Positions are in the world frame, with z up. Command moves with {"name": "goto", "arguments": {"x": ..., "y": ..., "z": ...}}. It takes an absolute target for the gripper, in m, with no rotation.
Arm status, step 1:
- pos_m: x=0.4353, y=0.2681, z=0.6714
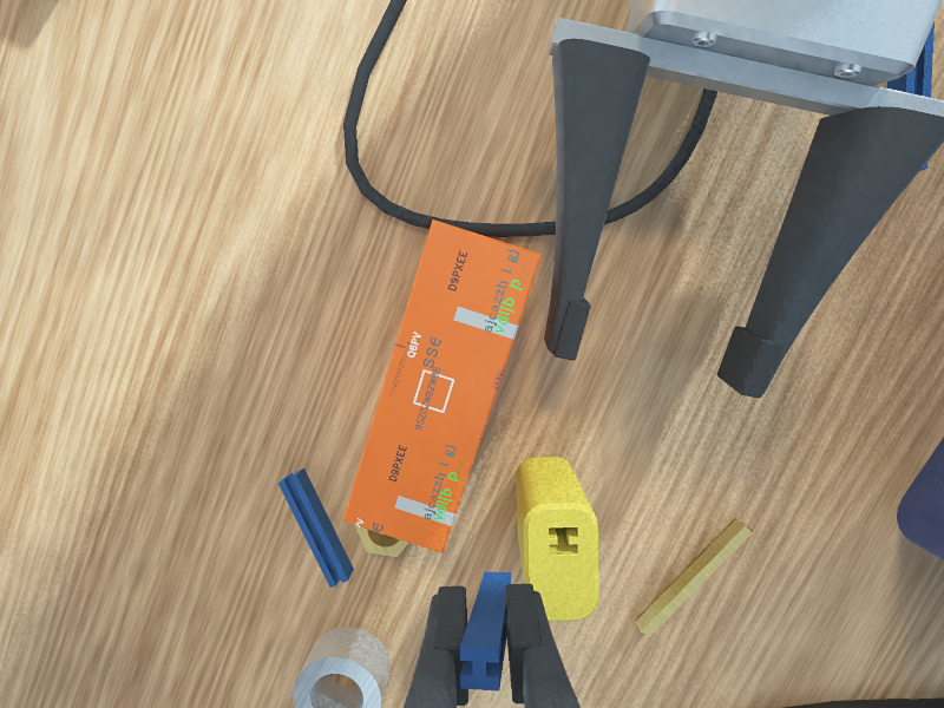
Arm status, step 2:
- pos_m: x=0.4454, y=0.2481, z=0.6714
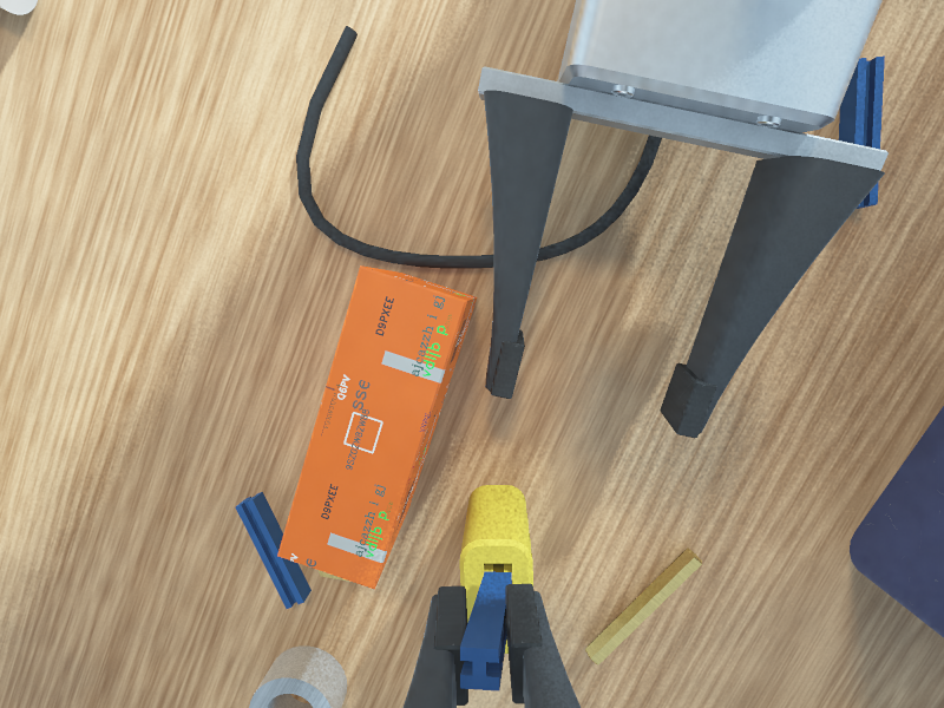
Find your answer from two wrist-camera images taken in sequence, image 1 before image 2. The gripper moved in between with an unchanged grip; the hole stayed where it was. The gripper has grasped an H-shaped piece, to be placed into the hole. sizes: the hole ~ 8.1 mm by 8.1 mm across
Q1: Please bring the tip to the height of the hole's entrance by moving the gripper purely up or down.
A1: {"name": "goto", "arguments": {"x": 0.4454, "y": 0.2481, "z": 0.6669}}
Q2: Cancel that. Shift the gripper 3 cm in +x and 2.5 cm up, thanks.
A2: {"name": "goto", "arguments": {"x": 0.4754, "y": 0.2481, "z": 0.6964}}
